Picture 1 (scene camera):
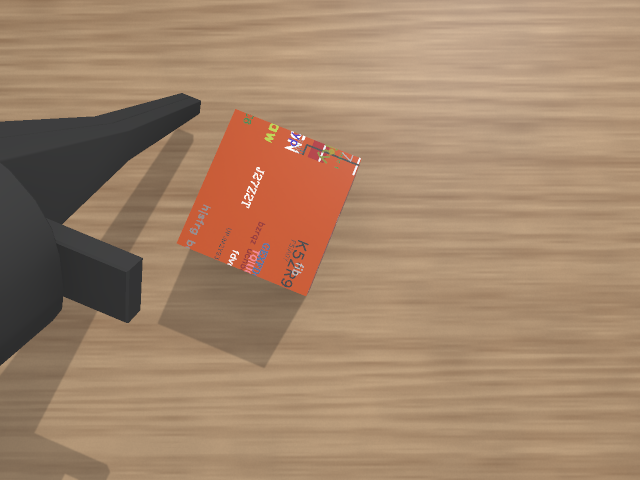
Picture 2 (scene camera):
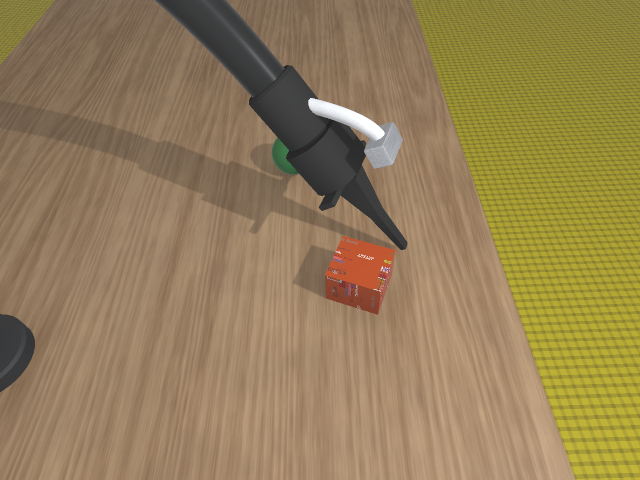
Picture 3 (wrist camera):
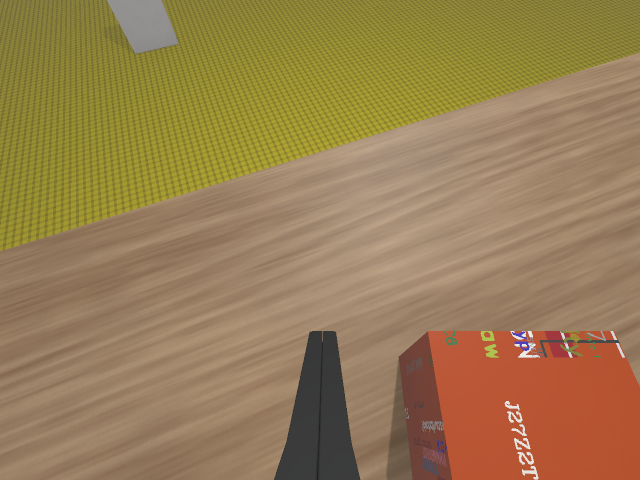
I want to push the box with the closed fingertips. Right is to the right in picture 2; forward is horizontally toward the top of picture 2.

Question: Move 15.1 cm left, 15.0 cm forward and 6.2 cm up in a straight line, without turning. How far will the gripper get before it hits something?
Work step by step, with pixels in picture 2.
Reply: Path of the gripper's tip: [404, 246] to [279, 129]
Height above the table: 1.5 cm to 7.7 cm
Nothing is in the way.
Answer: All the way
